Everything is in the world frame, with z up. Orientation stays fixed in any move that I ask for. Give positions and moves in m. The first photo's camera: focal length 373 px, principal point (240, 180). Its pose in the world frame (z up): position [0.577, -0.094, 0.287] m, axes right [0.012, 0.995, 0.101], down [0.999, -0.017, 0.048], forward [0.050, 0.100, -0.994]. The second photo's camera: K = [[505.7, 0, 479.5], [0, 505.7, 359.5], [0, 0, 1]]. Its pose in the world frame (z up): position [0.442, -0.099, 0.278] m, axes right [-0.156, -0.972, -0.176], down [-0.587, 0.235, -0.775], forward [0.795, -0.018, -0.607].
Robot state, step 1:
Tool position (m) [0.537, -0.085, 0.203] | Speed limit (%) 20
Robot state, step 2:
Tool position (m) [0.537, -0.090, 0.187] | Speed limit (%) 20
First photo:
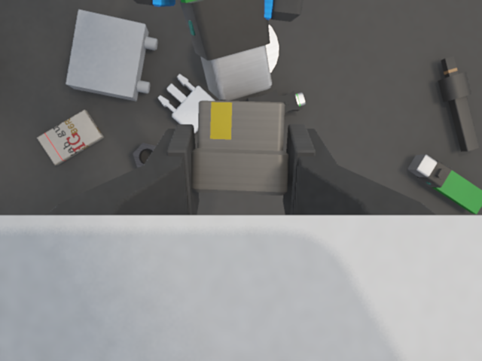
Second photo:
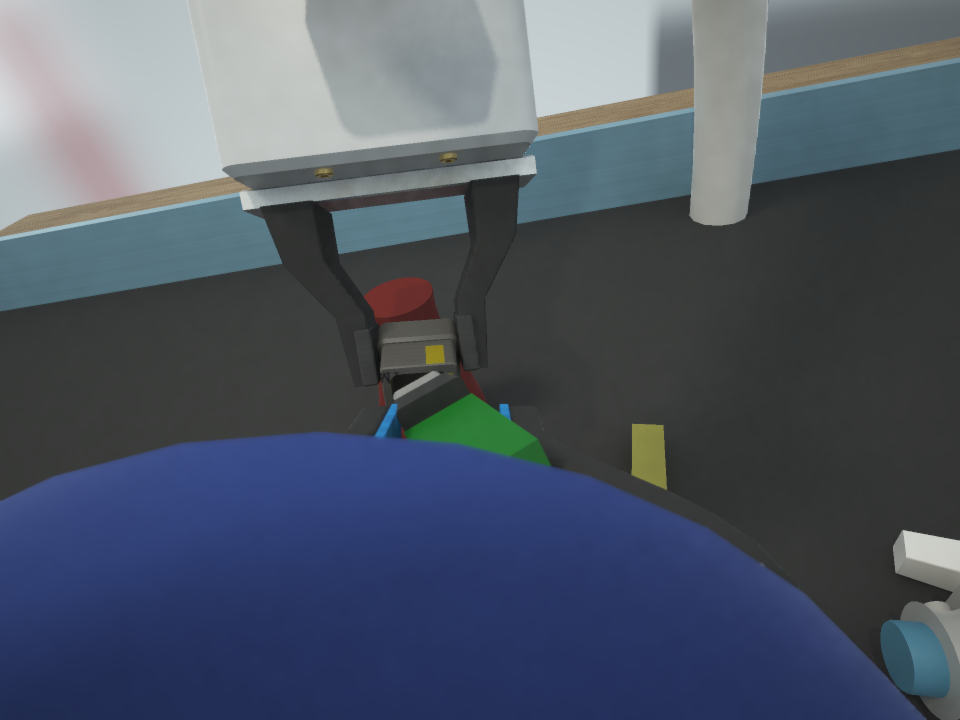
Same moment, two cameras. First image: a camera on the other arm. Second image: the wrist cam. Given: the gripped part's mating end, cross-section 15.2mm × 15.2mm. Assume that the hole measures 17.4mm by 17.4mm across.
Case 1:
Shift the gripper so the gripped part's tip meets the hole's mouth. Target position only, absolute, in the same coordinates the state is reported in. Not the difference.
[0.542, -0.089, 0.186]

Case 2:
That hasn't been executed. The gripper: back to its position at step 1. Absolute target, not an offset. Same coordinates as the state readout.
[0.537, -0.085, 0.203]

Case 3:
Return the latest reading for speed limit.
20%
